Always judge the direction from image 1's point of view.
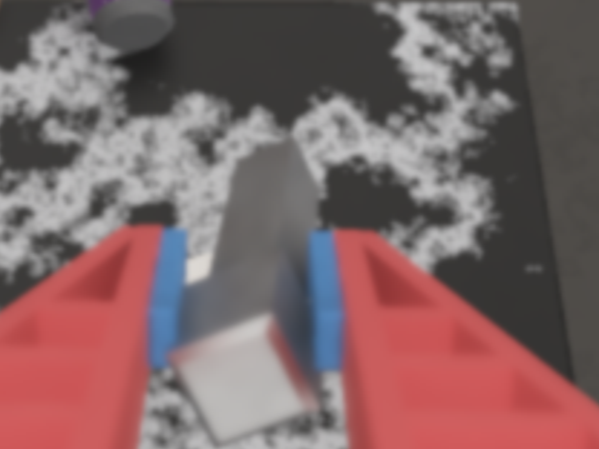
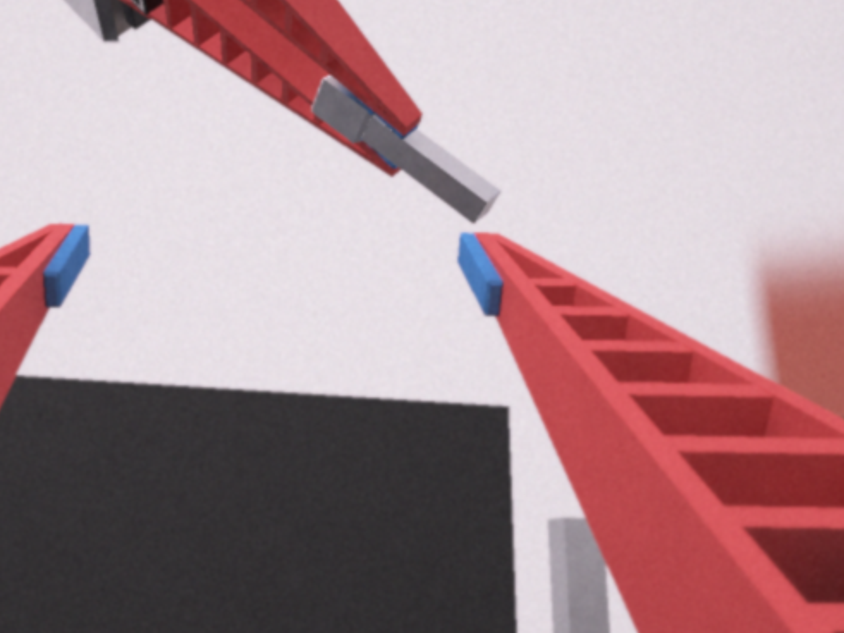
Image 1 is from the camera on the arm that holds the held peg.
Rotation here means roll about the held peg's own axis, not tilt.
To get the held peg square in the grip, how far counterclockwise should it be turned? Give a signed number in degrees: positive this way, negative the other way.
-26

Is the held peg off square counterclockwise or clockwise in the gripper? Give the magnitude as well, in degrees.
counterclockwise, 26 degrees
